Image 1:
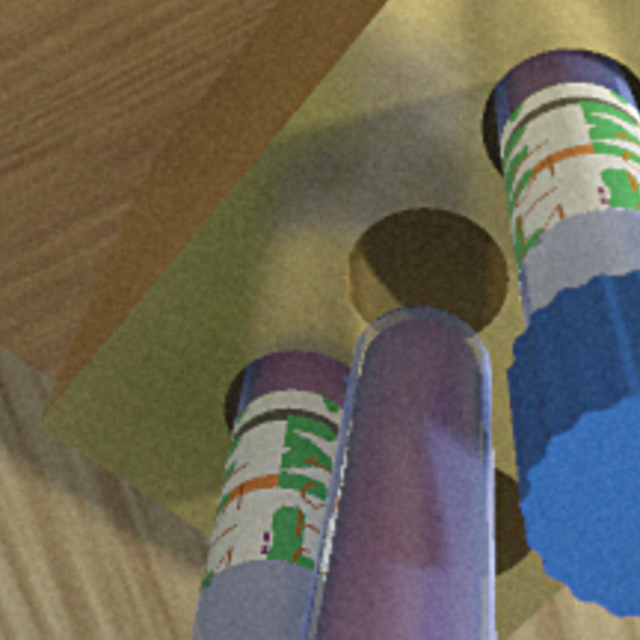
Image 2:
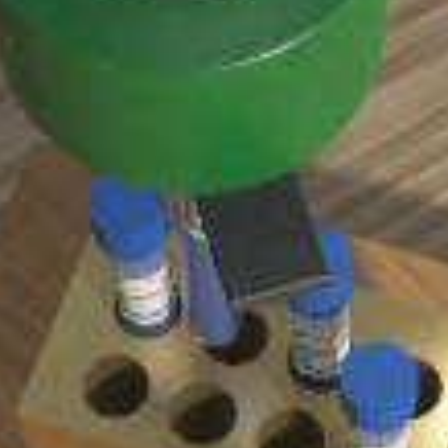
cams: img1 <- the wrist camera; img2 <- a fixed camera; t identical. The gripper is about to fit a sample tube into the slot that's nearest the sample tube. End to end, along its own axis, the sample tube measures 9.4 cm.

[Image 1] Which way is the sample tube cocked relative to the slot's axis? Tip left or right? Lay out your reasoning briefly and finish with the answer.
Tip at (421, 363)
30 mm back along its center line: (404, 570)
If it were straight, that would be at (422, 602)
The difference has a component of 18.2 px left
At about 12.22 px/mm, that's 18.2 / 12.22 = 1.5 mm
Its tail end leans asin(1.5 / 30) = 3° that way, so its tip points right
Answer: Right

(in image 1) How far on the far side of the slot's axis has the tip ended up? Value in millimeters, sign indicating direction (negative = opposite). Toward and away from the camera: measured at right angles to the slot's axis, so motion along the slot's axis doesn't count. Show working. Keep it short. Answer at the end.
Image 1: tip at (421, 363), slot at (426, 279)
Image 2: tip at (212, 323), slot at (234, 334)
Let g be the gap along the axis, d the offset away from image 1's camera, and s the offset to the right in image 1
s ≈ -0.6 mm
In image 1 it looks 8.7 mm out along the axis: 0.56 g + 0.83 d = 8.7
In image 2 it looks -5.2 mm across the axis (right is positive): -0.98 d + 0.19 s = -5.2
Solving: g = 7.8 mm, d = 5.2 mm
Answer: 5.2

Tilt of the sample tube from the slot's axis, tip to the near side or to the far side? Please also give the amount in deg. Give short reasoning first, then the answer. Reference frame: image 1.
If it were straight, the sample tube would be seen about 38° from end-on
It's seen about 32° from end-on
Its tail end leans 38 - 32 = 6° to the near side, so its tip points to the far side
Answer: 6° to the far side

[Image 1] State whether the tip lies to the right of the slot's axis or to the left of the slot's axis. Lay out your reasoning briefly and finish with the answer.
Tip at (421, 363), slot at (426, 279)
Gap along the axis ≈ 7.8 mm
Pushed straight in, it lands at (421, 318)
Its miss has a component of 5.6 px left
Scale that way ≈ 8.98 px/mm
Offset = 5.6 / 8.98 = 0.6 mm
Answer: Left

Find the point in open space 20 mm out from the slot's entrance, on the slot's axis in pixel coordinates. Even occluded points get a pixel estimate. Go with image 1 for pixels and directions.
(428, 402)

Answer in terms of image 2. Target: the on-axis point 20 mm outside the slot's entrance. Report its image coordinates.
(229, 296)

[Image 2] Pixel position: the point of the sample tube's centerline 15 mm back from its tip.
(212, 291)

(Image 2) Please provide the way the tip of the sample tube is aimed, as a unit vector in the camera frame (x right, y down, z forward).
[-0.09, 0.36, 0.93]

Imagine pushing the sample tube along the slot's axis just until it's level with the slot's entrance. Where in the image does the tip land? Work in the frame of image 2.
(214, 338)

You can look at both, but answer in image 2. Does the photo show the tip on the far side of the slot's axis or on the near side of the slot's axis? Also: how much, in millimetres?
0.3 mm to the near side
